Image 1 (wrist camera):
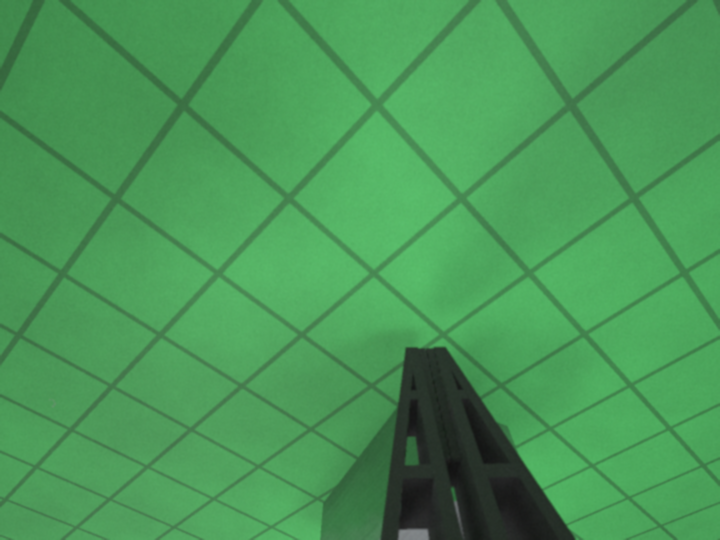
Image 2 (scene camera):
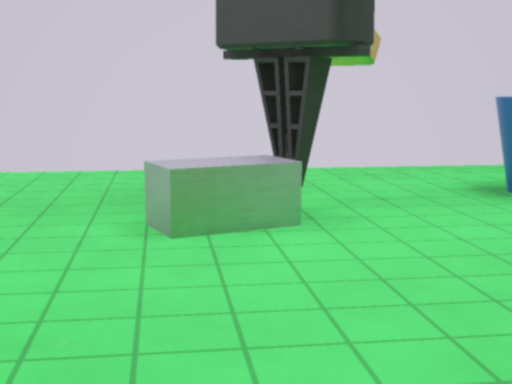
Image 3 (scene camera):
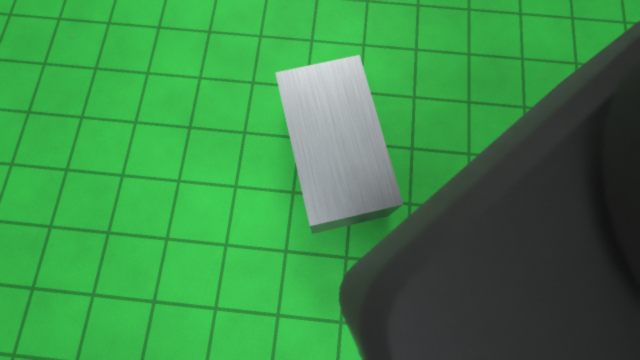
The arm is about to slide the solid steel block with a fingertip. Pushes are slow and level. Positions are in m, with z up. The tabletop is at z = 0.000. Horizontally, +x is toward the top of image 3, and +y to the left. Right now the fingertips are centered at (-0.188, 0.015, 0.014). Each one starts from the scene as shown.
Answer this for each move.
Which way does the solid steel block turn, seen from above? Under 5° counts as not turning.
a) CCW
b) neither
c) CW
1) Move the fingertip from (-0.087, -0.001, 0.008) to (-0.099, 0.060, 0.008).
a
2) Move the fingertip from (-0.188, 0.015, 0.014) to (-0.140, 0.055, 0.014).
b
